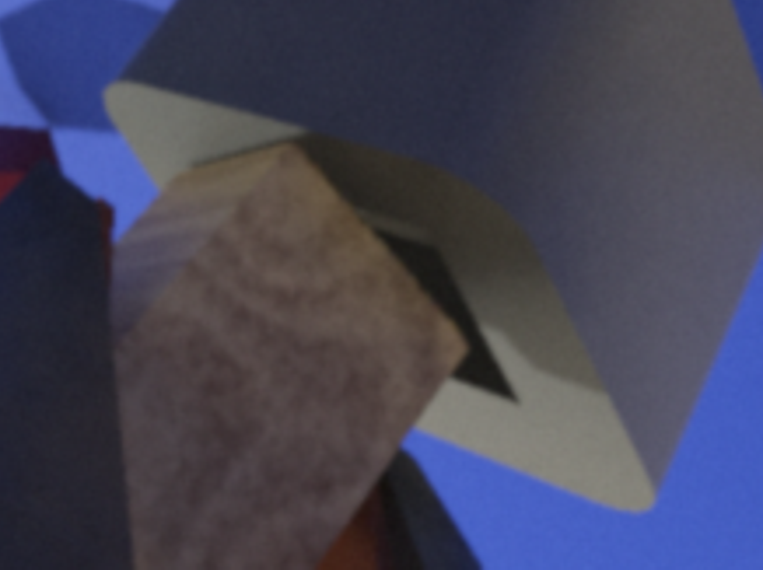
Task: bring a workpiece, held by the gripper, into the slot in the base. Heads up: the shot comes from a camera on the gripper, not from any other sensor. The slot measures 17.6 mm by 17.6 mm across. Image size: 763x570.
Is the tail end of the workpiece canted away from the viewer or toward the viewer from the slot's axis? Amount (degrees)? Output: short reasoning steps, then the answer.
If it were straight, the workpiece would be seen about 68° from end-on
It's seen about 67° from end-on
Its tail end leans 68 - 67 = 1° toward the viewer, so its tip points away from the viewer
Final answer: Toward, 1°
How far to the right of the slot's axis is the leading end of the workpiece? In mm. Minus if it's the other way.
-3.2
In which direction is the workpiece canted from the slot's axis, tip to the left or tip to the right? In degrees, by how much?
Right, 6°
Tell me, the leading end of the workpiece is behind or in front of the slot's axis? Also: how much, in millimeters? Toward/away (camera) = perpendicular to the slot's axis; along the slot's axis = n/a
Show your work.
Tip at [318, 248], slot at [359, 281]
Gap along the axis ≈ 1.1 mm
Pushed straight in, it lands at [326, 235]
Its miss has a component of 20.0 px toward the viewer
Scale that way ≈ 6.06 px/mm
Offset = 20.0 / 6.06 = 3.3 mm
Final answer: In front, 3.3 mm
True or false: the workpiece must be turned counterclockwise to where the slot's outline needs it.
False
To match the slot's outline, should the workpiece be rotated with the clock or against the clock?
with
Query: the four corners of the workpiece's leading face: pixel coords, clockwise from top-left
[189, 172], [297, 143], [463, 335], [335, 341]
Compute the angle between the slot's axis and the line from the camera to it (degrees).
68°
